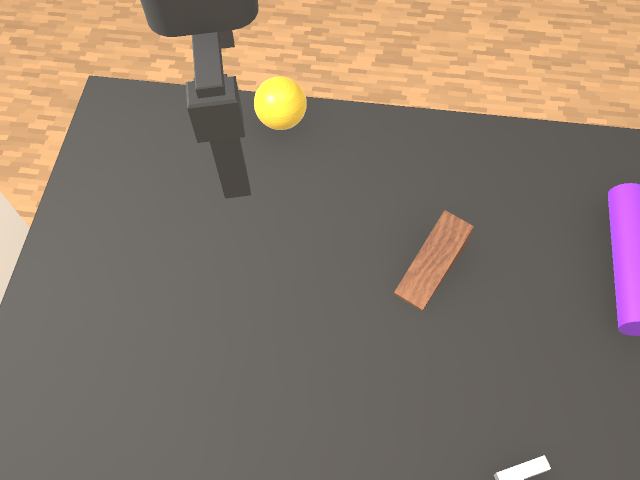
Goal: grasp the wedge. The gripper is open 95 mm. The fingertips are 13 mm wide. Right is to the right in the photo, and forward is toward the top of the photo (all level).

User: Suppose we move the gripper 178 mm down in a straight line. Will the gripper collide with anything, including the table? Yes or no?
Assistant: Yes
